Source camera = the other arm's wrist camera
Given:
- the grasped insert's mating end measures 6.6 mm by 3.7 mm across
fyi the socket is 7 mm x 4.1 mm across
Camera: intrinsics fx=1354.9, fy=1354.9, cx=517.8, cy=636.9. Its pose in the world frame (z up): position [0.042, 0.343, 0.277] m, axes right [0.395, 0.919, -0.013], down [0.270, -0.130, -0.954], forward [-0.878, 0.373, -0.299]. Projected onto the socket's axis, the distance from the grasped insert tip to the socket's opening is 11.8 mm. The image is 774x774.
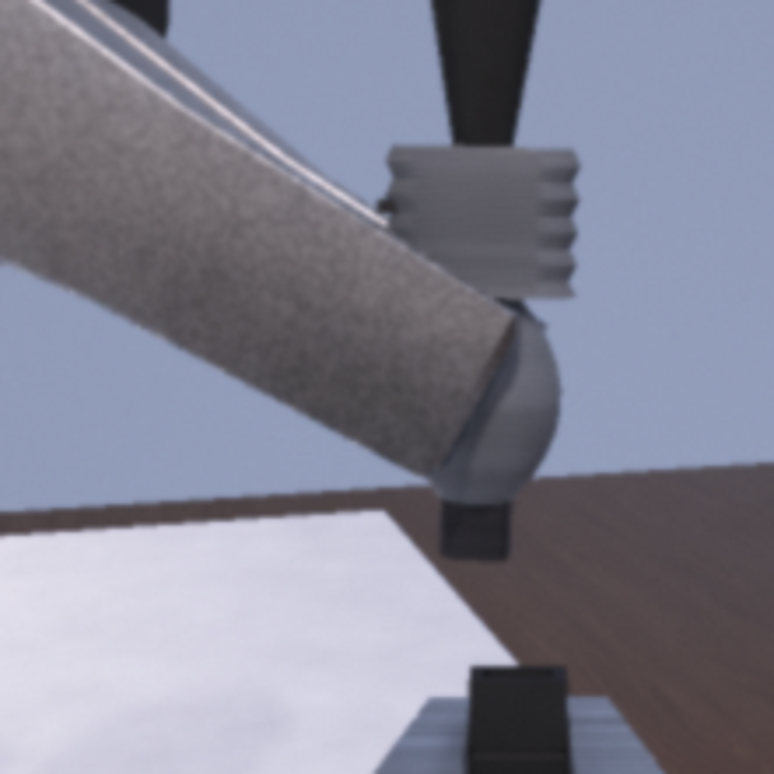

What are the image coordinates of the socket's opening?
[518, 673]
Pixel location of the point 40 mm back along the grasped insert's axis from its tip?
[483, 118]
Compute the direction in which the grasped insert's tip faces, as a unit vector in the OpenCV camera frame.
[-0.03, 0.94, 0.33]
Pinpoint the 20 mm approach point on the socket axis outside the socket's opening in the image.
[518, 472]
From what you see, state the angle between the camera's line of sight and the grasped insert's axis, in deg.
74°
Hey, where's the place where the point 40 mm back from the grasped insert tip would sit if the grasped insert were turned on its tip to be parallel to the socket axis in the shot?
[472, 123]
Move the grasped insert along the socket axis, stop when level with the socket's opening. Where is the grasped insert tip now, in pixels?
[476, 673]
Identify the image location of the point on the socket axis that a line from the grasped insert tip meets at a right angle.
[518, 555]
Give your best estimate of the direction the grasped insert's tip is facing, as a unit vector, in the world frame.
[-0.05, -0.02, -1.00]
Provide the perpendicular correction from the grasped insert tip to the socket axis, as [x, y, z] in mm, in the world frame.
[1.5, 3.9, -0.1]
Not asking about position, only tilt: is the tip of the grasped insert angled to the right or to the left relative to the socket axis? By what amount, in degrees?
left, 1°
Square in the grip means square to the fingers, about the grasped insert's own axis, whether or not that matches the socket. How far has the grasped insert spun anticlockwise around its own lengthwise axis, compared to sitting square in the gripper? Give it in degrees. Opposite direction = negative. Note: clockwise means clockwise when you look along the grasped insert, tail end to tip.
0
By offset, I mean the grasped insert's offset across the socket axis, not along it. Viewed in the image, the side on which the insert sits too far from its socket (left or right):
Left
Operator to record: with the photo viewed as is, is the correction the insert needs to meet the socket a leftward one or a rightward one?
Rightward
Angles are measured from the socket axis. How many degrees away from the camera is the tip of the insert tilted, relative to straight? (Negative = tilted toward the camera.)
7°
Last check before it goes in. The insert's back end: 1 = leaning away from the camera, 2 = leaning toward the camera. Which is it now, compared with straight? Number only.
2
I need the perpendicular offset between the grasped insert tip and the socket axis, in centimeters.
0.42 cm
